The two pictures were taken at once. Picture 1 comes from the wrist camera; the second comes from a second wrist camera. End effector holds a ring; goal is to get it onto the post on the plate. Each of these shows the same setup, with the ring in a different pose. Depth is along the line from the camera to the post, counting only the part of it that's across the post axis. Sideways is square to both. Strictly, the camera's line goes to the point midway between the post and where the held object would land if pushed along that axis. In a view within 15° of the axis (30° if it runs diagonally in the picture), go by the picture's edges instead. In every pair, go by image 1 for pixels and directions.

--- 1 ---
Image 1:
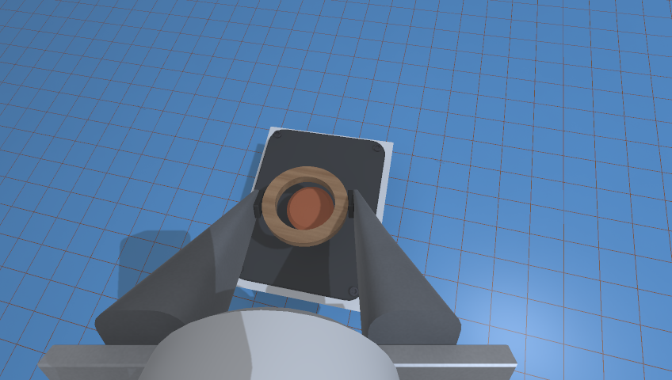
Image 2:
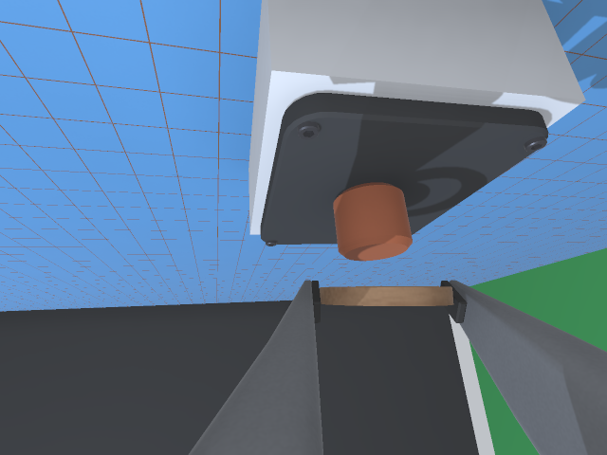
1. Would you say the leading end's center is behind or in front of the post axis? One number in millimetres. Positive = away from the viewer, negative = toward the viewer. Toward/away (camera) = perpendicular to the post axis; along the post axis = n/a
-3.3
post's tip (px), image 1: [309, 207]
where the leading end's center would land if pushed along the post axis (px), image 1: [309, 213]

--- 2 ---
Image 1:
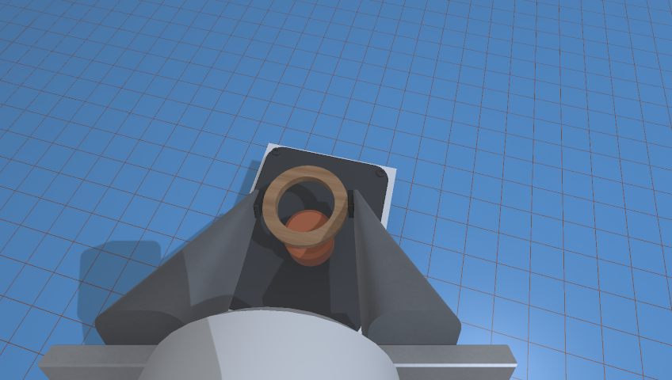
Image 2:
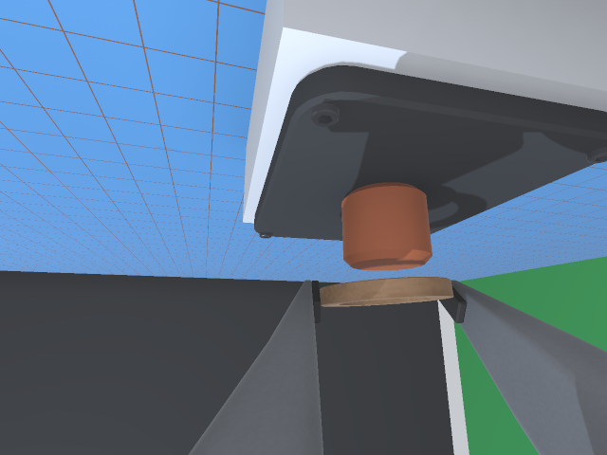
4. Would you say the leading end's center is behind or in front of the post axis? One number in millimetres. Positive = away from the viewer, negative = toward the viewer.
11.4
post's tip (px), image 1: [308, 232]
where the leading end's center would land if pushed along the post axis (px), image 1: [307, 210]

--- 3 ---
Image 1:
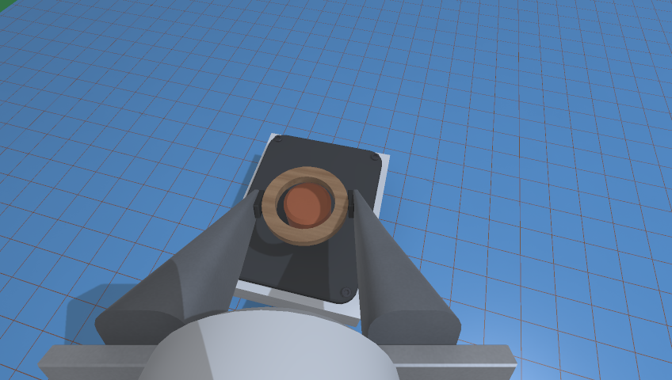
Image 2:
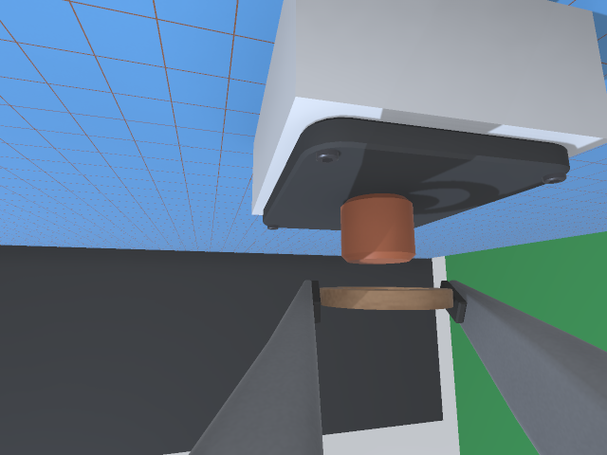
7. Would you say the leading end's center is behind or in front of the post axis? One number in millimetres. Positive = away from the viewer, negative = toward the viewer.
-8.0
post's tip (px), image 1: [307, 201]
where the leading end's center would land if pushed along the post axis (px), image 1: [307, 214]
